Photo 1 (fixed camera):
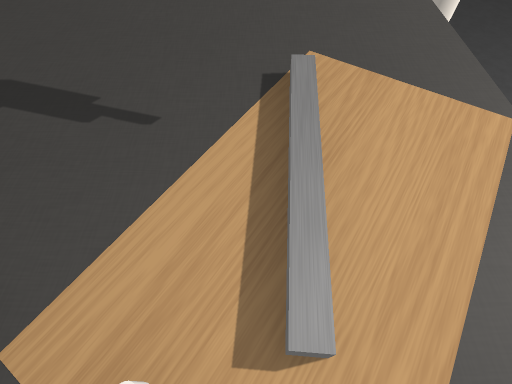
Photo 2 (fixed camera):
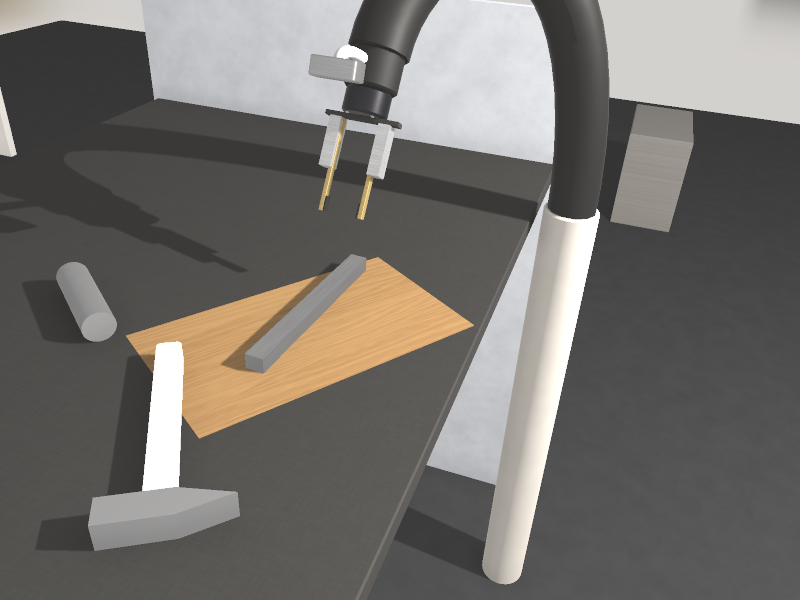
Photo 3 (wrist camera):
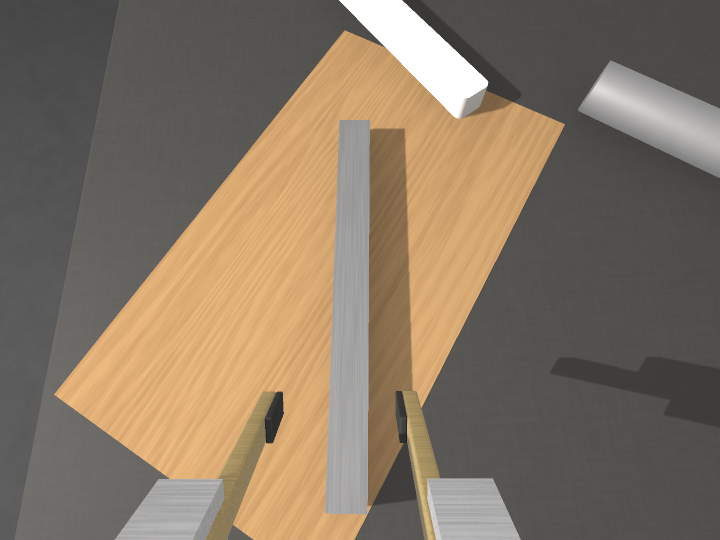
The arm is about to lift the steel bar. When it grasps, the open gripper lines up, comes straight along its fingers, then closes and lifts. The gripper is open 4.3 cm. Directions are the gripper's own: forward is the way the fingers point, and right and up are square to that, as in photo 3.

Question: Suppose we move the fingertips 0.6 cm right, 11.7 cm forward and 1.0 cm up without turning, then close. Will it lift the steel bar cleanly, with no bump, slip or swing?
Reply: Yes.

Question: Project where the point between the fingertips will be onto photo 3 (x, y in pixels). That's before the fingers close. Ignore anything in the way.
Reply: (358, 299)

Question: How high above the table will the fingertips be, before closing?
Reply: 0.8 cm

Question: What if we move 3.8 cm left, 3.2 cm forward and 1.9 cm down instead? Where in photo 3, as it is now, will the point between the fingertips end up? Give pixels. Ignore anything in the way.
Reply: (264, 405)

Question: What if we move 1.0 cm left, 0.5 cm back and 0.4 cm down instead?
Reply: (311, 418)
